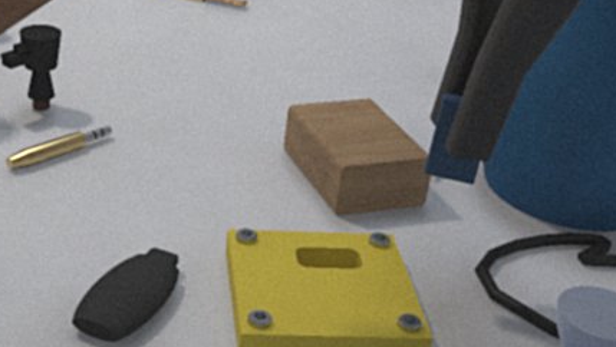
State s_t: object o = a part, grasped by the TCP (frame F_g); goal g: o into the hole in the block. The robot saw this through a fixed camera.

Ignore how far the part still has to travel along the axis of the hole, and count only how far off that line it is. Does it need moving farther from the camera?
No.
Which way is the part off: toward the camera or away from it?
Away from the camera, 9 mm.
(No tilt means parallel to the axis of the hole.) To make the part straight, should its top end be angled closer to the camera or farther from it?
It should be angled closer to the camera.
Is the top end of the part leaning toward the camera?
No
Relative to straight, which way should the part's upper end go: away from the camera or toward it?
Its upper end should go toward the camera.
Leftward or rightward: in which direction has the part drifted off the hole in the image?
Rightward
